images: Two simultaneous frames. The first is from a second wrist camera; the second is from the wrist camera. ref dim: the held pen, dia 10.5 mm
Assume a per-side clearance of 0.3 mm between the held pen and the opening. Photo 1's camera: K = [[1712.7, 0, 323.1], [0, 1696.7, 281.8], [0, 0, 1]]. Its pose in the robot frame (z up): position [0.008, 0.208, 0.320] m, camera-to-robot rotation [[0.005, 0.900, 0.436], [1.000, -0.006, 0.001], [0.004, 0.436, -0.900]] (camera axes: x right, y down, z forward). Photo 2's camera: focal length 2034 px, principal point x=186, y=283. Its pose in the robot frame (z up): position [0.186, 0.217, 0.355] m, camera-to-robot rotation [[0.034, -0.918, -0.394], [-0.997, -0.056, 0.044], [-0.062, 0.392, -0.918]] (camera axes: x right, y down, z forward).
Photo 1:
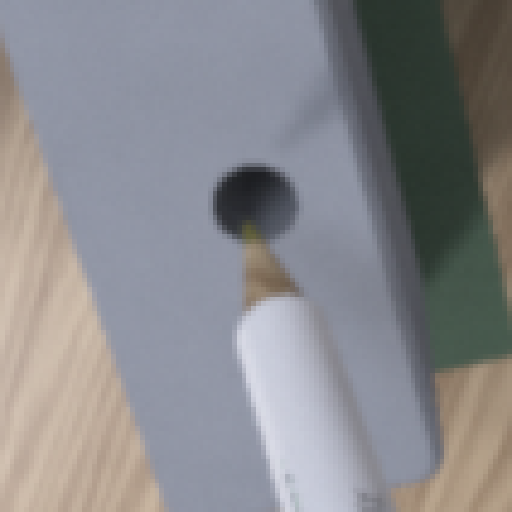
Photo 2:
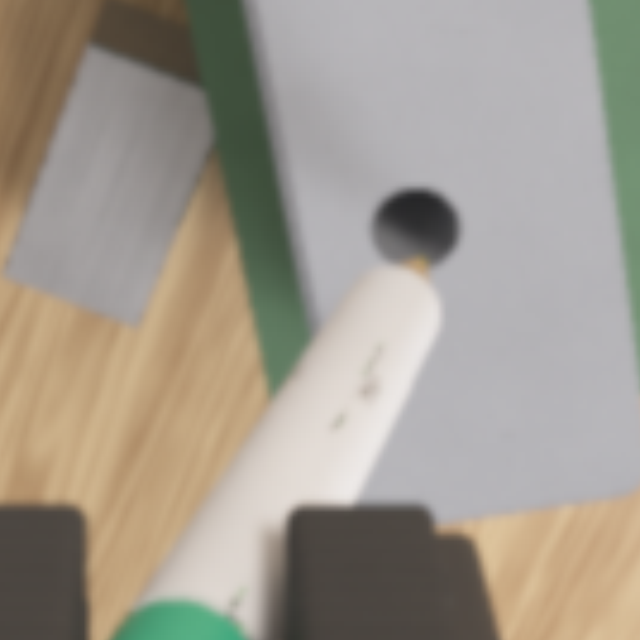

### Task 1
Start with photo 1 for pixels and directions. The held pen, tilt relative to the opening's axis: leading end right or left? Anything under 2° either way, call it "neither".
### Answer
Left
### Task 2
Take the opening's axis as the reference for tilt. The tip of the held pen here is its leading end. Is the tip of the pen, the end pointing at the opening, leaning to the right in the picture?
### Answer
No
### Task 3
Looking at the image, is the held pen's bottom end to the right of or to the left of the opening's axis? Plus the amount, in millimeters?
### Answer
0.5 mm left
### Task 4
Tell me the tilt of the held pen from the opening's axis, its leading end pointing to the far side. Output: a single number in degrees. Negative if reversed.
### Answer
-7
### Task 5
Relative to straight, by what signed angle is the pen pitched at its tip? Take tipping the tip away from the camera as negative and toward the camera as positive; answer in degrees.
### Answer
+7°
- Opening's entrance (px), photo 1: x=255, y=204
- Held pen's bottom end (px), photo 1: x=248, y=226
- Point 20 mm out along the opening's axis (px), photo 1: x=249, y=271
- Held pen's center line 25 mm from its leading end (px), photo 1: x=285, y=341
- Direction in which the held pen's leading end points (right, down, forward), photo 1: [-0.20, -0.54, 0.82]
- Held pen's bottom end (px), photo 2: x=422, y=261
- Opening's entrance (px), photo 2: x=415, y=229
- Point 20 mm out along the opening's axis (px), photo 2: x=422, y=294
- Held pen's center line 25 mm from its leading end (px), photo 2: x=389, y=316
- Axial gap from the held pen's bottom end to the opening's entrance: 8.4 mm
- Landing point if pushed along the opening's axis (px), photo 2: x=419, y=234
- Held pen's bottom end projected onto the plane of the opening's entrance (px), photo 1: x=251, y=200
